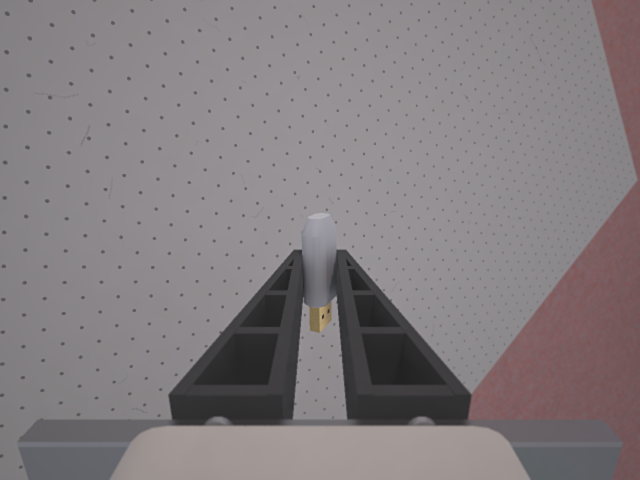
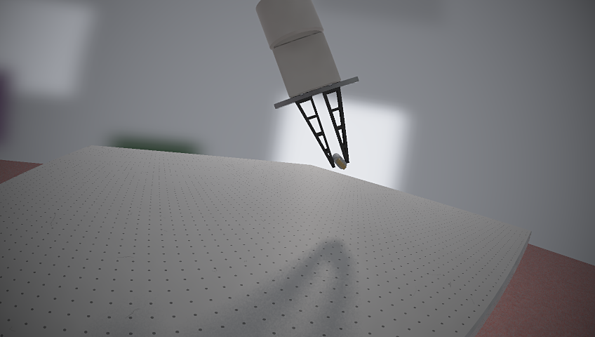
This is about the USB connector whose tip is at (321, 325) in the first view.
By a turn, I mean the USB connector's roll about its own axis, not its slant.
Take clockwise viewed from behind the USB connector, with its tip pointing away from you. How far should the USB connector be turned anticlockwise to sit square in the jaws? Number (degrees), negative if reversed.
+26
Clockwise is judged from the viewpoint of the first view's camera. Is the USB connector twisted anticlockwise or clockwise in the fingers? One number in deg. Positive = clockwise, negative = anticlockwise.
+26
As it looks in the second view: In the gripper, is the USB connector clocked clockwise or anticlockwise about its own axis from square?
Anticlockwise
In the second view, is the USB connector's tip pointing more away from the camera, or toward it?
Toward
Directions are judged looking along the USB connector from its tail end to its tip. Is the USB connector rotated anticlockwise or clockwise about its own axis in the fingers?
Clockwise
